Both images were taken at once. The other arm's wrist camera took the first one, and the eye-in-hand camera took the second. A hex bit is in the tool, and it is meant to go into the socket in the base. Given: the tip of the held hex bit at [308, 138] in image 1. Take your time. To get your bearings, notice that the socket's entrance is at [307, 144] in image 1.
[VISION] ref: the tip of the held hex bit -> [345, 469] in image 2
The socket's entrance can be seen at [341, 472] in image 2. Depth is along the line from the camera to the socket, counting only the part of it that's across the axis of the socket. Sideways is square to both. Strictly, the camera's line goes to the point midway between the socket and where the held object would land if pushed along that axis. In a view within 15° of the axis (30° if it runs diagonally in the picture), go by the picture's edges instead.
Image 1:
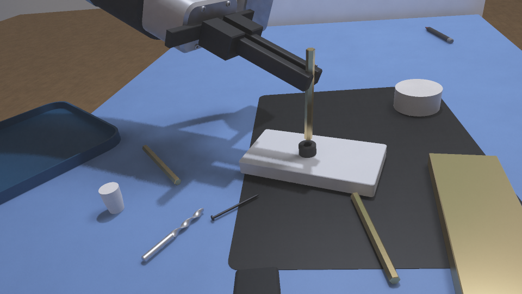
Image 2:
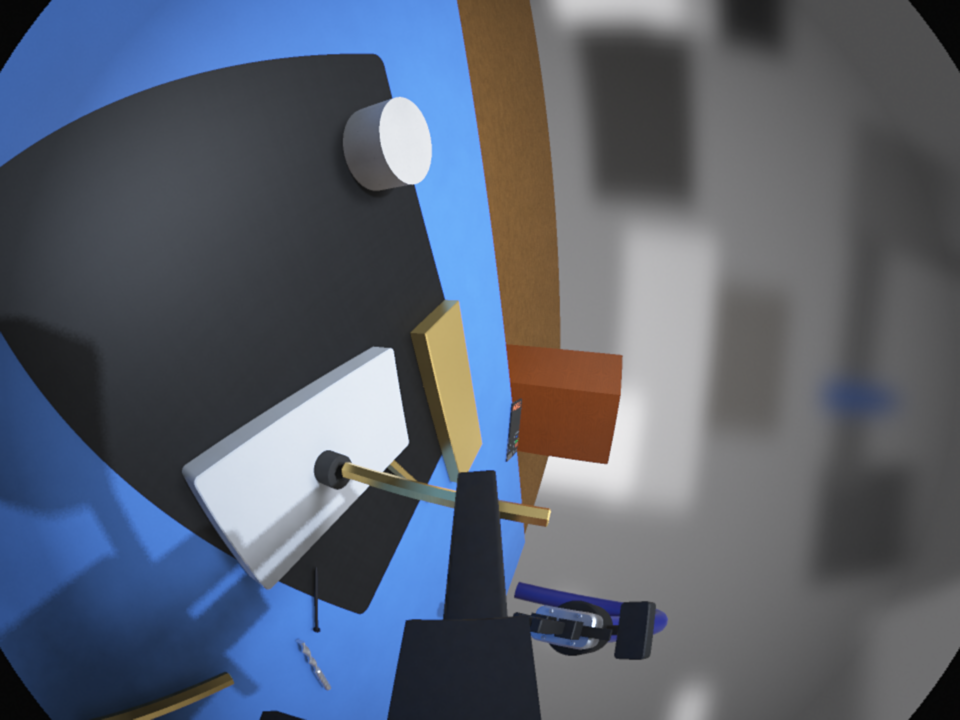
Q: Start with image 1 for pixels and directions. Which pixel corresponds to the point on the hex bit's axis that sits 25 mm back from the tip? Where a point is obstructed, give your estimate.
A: [308, 114]
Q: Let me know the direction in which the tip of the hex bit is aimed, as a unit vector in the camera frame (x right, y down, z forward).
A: [0.05, 0.81, 0.58]
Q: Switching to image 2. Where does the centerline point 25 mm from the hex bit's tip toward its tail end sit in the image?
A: [398, 485]
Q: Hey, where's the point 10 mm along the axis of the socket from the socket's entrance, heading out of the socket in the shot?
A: [359, 479]
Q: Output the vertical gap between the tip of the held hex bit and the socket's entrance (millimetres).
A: 3.8
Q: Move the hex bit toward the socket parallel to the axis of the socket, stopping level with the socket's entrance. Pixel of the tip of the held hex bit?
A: [339, 466]
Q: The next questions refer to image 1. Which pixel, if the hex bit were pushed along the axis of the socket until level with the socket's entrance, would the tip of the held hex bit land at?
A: [308, 142]
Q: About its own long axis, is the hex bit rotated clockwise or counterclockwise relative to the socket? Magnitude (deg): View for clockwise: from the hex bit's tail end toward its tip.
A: 7° clockwise
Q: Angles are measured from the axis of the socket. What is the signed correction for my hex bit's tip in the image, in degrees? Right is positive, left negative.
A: 3°
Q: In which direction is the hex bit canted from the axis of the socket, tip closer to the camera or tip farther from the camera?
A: Farther
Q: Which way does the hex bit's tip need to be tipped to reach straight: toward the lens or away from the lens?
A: Toward the lens, by 4°.
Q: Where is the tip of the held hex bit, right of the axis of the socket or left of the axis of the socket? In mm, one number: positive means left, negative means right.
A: -1.0
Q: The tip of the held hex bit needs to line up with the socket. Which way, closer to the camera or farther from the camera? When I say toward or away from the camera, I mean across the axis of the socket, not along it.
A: Closer
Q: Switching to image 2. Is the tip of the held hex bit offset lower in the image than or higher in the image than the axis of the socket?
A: Higher
